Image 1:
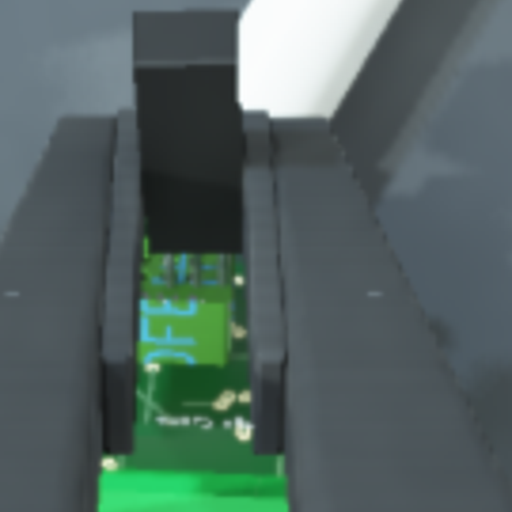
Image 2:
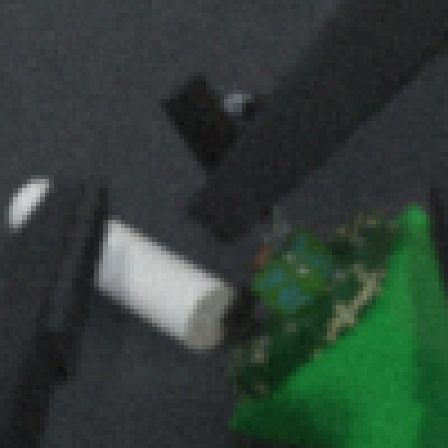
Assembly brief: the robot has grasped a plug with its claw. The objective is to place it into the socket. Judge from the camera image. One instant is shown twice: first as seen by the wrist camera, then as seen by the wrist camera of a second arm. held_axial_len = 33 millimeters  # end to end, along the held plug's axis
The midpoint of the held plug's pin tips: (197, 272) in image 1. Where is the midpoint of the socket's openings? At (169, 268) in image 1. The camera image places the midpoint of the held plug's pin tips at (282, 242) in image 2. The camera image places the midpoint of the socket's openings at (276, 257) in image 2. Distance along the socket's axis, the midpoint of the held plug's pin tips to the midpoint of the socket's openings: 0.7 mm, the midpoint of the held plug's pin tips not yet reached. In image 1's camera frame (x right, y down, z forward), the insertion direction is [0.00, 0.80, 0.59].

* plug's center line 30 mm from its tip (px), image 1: (187, 57)
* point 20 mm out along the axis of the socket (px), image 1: (166, 94)
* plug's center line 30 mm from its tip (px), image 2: (188, 99)
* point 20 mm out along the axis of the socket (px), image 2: (192, 178)
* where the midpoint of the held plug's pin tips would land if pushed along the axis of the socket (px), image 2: (285, 245)
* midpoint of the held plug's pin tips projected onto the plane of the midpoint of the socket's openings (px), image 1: (197, 278)

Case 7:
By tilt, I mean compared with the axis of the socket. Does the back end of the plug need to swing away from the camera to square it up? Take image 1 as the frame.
Yes

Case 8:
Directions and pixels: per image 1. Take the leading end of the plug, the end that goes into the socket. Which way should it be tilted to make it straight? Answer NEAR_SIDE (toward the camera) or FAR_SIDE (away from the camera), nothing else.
NEAR_SIDE

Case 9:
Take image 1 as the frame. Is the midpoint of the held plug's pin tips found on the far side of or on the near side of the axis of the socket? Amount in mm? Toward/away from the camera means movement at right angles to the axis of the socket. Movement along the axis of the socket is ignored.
near side, 1.5 mm

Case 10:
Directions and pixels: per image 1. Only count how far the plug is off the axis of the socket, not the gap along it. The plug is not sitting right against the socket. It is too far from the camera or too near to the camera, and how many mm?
Too near to the camera, by 1.5 mm.

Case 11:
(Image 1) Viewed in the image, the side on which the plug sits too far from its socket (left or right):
Right

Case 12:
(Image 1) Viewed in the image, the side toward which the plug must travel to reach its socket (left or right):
Left

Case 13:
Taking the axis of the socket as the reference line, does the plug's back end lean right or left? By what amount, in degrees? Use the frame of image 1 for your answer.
left, 2°

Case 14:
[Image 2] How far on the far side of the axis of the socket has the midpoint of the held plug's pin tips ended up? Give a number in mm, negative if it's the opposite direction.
1.8

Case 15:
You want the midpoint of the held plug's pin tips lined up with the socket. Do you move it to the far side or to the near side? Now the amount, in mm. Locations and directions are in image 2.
near side, 1.8 mm
